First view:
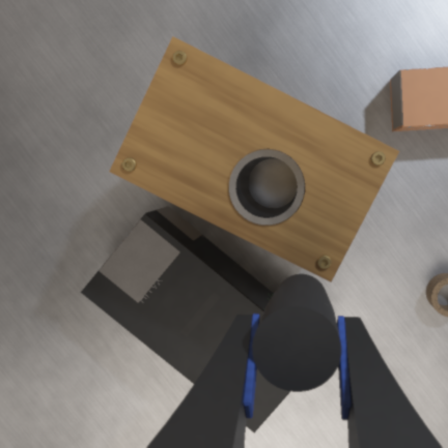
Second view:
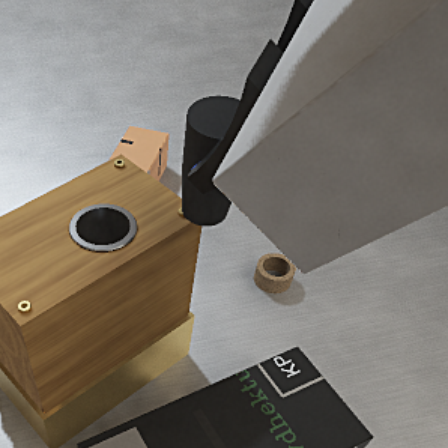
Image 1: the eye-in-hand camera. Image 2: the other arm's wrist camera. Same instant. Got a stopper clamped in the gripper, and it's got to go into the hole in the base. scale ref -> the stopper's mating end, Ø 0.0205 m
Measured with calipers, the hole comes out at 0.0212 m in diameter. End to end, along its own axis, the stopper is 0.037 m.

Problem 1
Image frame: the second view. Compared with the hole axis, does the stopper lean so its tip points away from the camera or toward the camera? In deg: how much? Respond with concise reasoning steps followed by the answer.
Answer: If it were straight, the stopper would be seen about 50° from end-on
It's seen about 48° from end-on
Its back end leans 50 - 48 = 2° toward the camera, so its tip points away from the camera
Final answer: Away, 2 deg

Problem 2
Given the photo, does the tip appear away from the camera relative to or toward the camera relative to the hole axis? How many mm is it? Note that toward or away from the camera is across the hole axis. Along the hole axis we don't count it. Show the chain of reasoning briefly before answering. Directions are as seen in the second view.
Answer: Tip at (204,210), hole at (102,225)
Gap along the axis ≈ 10.1 mm
Pushed straight in, it lands at (201,231)
Its miss has a component of 1.7 px toward the camera
Scale that way ≈ 1.8 px/mm
Offset = 1.7 / 1.8 = 0.9 mm
Final answer: Toward, 0.9 mm
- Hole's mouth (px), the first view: (266,187)
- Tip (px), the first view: (301,298)
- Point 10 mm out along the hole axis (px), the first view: (264,188)
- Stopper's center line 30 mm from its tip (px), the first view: (297,337)
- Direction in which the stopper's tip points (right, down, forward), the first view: [0.05, -0.11, 0.99]
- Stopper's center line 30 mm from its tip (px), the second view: (218,137)
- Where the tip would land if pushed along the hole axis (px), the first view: (301,289)
